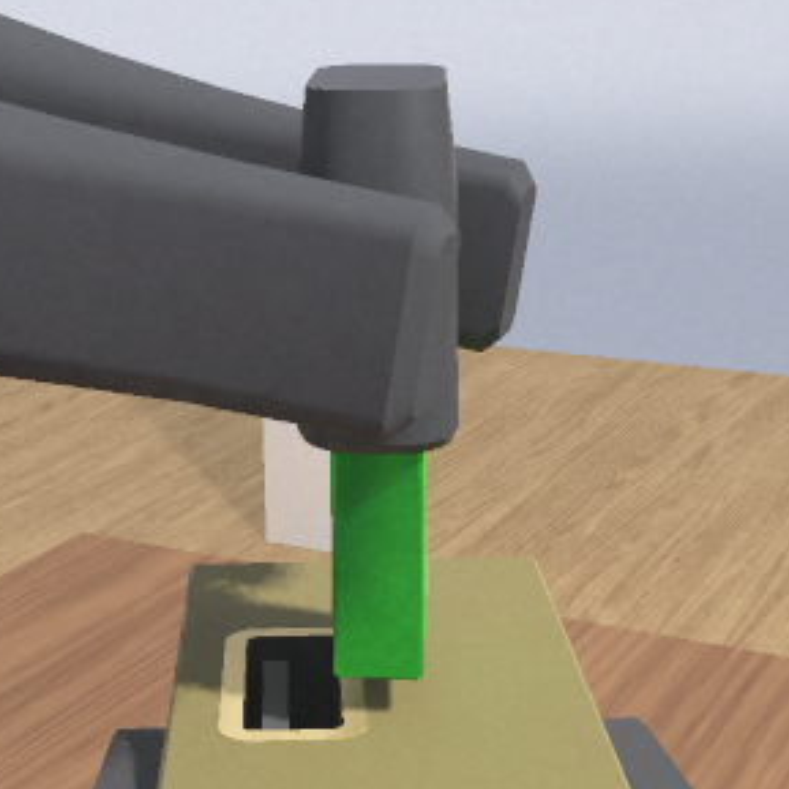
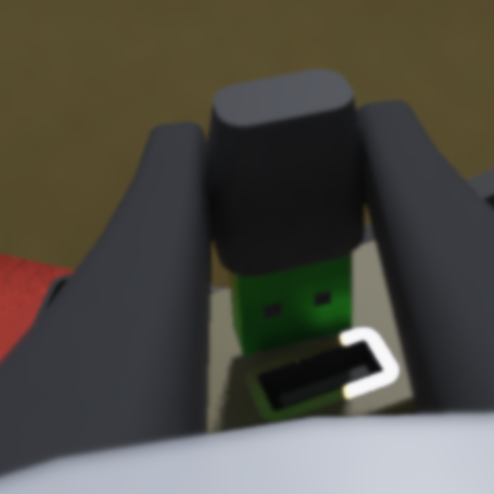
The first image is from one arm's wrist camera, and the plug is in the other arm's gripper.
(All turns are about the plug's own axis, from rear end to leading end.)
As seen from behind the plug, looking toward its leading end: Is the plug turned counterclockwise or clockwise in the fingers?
Counterclockwise

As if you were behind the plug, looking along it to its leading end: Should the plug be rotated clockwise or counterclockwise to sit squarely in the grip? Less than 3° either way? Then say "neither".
Clockwise

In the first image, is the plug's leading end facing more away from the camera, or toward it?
Away

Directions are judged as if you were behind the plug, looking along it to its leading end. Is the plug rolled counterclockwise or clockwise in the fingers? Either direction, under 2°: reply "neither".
Counterclockwise
